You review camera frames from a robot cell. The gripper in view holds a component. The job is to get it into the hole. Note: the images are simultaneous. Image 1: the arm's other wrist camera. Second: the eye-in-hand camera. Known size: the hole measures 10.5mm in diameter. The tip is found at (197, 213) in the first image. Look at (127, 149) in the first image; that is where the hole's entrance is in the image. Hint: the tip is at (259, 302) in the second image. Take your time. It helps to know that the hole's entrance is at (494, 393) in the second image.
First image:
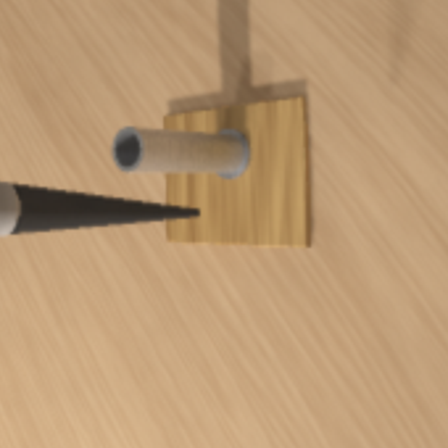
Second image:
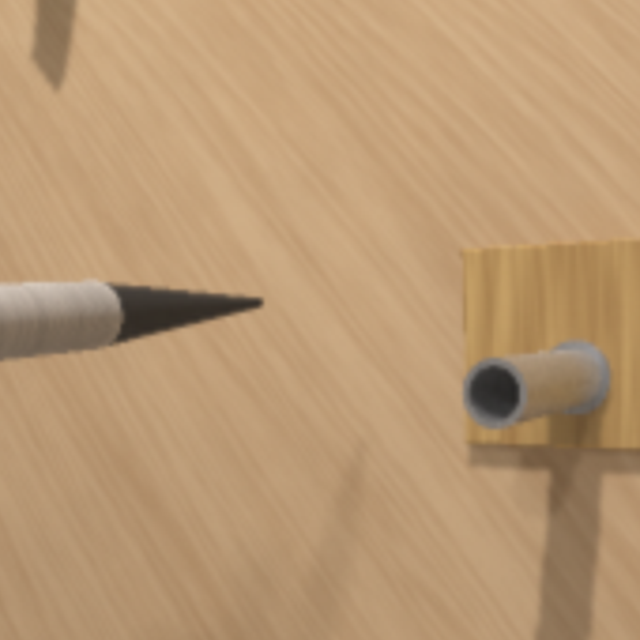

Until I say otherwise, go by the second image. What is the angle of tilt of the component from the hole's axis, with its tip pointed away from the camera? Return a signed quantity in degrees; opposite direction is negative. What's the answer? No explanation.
7

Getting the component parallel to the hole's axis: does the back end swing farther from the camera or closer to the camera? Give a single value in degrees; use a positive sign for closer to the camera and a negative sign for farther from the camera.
-7

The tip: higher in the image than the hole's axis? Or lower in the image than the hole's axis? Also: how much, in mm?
higher, 19.8 mm

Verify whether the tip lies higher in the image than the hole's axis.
yes

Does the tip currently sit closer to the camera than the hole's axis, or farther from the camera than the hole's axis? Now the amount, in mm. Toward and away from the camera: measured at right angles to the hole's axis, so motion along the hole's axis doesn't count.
farther, 39.6 mm

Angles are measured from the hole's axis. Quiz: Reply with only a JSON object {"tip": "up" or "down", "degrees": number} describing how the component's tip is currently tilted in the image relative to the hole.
{"tip": "up", "degrees": 3}

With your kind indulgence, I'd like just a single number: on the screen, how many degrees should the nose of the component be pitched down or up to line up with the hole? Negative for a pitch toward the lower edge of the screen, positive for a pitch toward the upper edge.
-3°
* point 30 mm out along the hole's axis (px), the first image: (46, 146)
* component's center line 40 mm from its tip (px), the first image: (48, 209)
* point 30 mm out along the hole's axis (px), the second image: (421, 407)
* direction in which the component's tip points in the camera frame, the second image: [0.55, -0.04, 0.84]
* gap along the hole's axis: 18.2 mm
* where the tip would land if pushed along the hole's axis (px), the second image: (311, 303)
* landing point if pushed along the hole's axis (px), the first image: (243, 210)
